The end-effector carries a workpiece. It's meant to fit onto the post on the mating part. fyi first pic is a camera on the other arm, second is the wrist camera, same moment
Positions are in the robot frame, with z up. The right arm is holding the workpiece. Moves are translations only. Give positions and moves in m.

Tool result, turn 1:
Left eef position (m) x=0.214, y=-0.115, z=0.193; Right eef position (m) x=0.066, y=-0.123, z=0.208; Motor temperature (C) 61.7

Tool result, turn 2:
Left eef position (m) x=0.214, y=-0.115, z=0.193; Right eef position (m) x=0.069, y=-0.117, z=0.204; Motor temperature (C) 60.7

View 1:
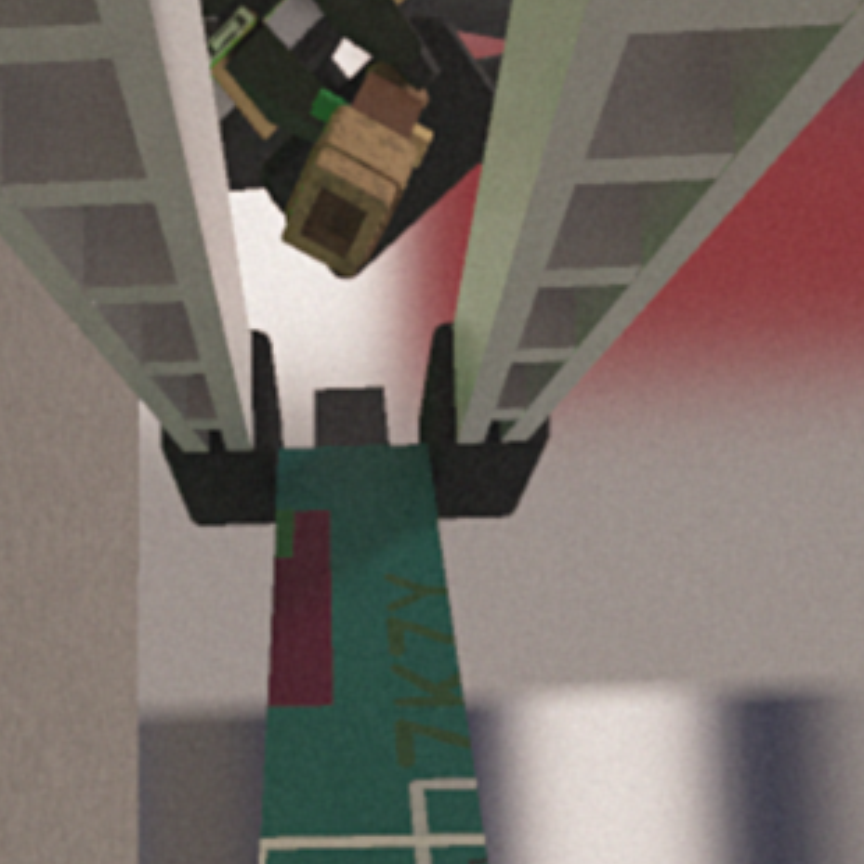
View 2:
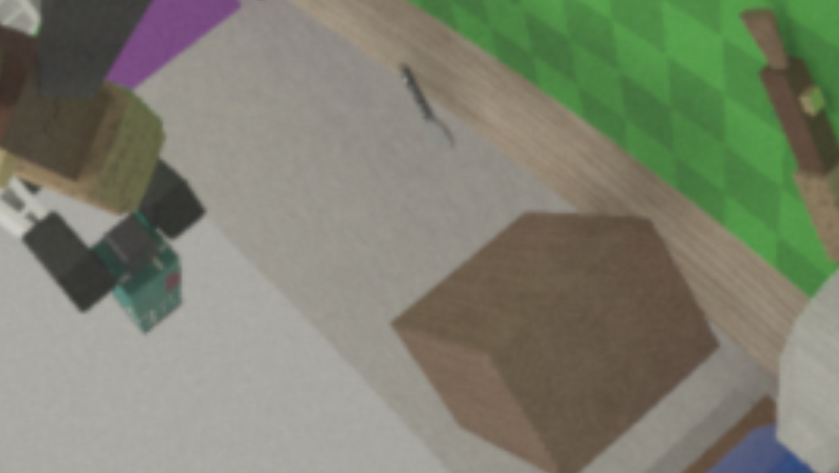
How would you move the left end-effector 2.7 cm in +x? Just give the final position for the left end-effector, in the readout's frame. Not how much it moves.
x=0.241, y=-0.115, z=0.193
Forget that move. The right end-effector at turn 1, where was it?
x=0.066, y=-0.123, z=0.208
